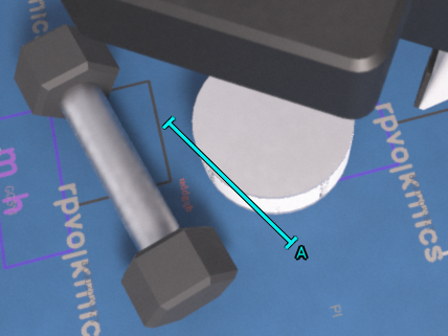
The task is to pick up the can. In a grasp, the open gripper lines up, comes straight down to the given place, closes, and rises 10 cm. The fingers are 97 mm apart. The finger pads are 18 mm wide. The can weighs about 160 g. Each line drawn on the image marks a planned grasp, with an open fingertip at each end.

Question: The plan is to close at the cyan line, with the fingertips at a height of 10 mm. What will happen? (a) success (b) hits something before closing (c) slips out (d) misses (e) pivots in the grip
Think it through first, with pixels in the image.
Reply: Open fingertips: [168, 122] and [291, 242]
Way in: clear.
The fingers overlap it by 25 mm from their tips.
They meet a corner or a slope.
That's too steep for friction to hold.
Answer: c
